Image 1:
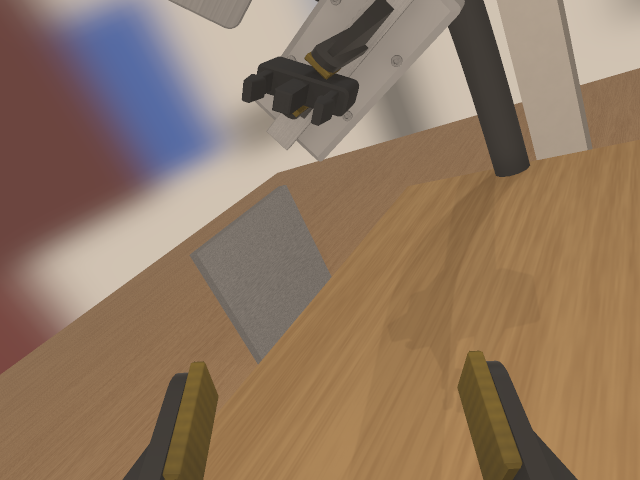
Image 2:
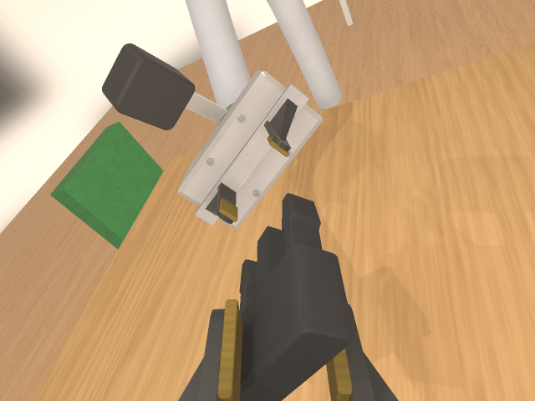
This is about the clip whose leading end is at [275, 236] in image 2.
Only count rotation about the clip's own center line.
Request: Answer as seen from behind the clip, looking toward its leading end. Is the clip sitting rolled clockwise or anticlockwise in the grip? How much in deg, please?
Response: clockwise, 27°
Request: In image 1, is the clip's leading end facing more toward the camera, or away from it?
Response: toward
